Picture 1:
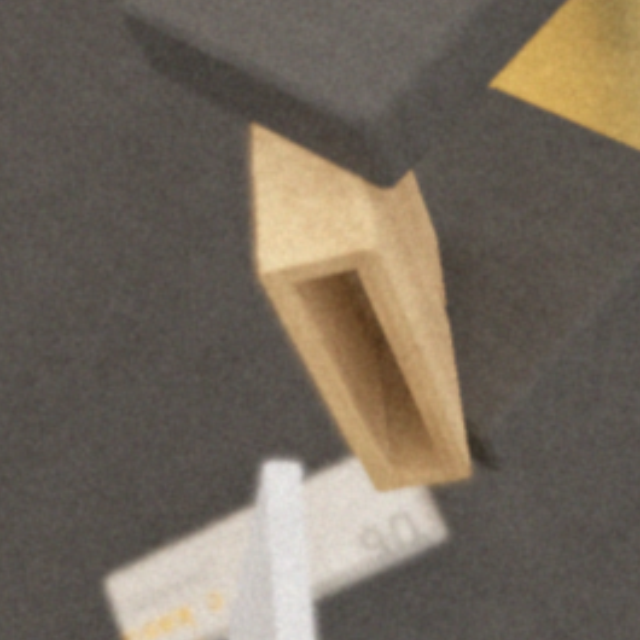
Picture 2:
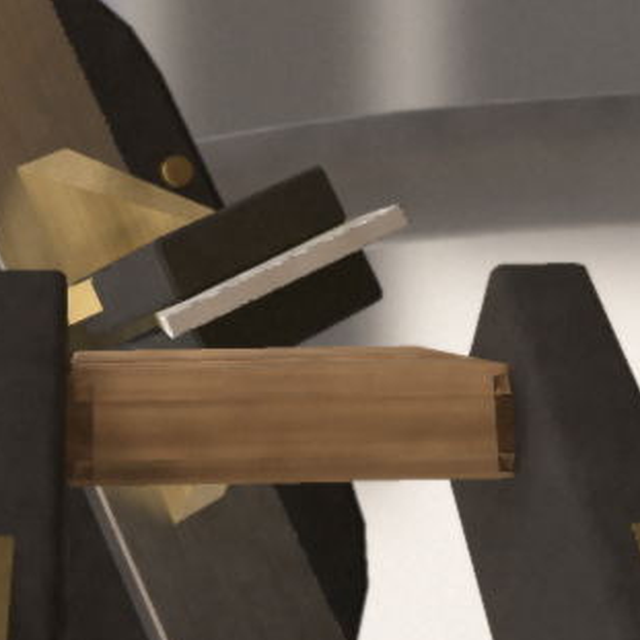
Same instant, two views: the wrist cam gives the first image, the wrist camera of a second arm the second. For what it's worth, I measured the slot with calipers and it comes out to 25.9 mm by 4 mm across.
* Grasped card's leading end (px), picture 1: (260, 548)
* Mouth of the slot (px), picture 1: (376, 386)
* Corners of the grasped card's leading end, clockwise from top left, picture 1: (265, 461), (299, 461), (256, 619), (228, 619)
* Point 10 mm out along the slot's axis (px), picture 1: (390, 519)
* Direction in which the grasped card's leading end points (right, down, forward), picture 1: [-0.01, -0.83, 0.55]
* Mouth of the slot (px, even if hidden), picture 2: (250, 393)
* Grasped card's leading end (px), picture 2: (288, 270)
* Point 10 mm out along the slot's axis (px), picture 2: (237, 383)
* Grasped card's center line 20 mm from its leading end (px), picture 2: (262, 272)
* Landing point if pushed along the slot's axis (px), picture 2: (302, 269)
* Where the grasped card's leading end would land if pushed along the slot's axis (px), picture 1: (255, 447)
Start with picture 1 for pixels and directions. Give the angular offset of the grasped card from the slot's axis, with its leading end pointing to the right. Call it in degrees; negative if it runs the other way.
0
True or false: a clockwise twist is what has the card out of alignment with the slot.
True
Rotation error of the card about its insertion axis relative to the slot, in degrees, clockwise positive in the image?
+24
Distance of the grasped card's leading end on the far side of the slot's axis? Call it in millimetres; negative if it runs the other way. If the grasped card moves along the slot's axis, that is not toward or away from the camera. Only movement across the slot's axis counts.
+6.9
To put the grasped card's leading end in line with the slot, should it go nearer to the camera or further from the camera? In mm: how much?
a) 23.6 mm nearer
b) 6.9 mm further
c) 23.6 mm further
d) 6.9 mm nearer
d
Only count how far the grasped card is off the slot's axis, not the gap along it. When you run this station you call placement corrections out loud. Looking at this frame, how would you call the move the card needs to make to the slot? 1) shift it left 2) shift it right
2
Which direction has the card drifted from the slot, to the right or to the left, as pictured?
It has drifted to the left.
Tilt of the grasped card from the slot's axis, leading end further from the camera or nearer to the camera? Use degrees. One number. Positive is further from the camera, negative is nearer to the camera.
-1
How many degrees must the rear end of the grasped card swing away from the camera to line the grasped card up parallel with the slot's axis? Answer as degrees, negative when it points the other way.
-1
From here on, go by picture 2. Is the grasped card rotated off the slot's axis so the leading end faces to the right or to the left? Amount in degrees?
Left, 1 degree
